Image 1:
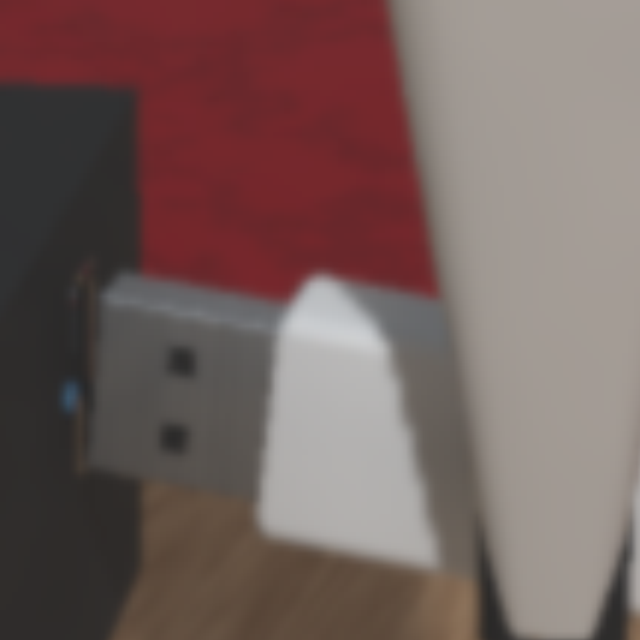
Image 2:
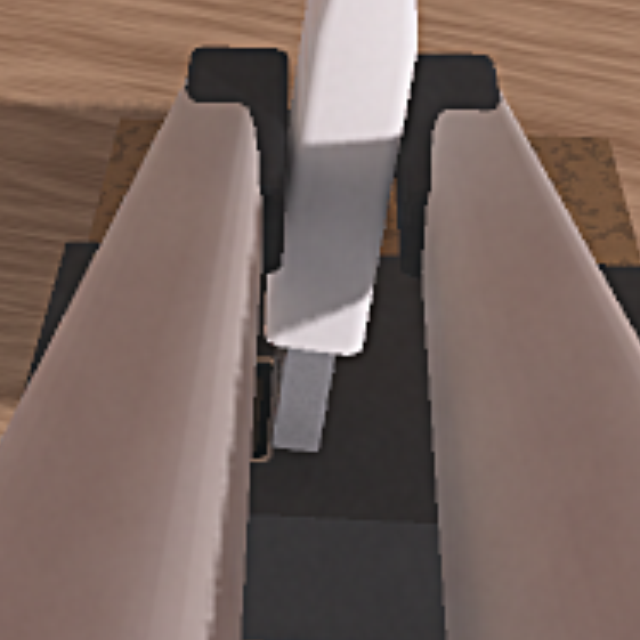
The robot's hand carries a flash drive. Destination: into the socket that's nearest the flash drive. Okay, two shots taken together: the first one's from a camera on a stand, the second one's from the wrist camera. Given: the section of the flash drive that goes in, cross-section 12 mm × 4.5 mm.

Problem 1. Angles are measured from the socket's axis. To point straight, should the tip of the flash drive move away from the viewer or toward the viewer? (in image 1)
toward

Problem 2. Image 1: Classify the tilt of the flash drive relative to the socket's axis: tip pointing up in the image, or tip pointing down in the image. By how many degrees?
8° up

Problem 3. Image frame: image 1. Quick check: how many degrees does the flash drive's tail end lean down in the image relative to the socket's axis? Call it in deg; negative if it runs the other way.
8

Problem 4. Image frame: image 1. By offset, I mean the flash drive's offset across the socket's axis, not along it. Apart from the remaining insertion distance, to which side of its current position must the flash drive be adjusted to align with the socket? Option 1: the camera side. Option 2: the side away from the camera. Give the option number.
2

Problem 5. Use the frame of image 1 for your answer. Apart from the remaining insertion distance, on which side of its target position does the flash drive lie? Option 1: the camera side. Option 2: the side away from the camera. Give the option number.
1
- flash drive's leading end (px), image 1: (102, 370)
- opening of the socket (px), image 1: (84, 368)
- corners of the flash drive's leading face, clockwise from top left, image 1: (120, 270), (105, 442), (84, 469), (99, 294)
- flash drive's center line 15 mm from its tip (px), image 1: (329, 415)
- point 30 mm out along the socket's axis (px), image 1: (543, 394)
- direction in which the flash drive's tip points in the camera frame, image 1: [-0.96, -0.19, 0.22]
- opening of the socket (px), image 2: (243, 407)
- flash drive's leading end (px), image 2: (294, 407)
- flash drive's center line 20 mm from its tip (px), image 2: (324, 228)
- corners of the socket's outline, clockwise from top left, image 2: (222, 359), (273, 361), (266, 458), (211, 456)
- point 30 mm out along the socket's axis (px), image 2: (245, 150)
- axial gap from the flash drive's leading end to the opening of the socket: 2.1 mm
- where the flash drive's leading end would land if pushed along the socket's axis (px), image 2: (294, 424)
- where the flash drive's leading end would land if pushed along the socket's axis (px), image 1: (69, 368)

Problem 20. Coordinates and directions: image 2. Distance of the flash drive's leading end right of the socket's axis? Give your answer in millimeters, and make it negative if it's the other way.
4.9
